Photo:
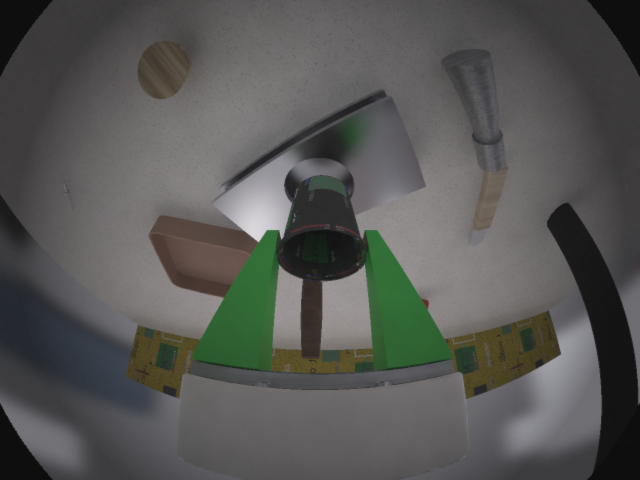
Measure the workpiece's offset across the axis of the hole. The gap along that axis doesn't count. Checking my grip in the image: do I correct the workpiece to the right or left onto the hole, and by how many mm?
Left, 1.5 mm
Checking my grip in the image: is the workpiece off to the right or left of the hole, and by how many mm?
Right, 1.5 mm
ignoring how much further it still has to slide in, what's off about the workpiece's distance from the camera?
it's too close
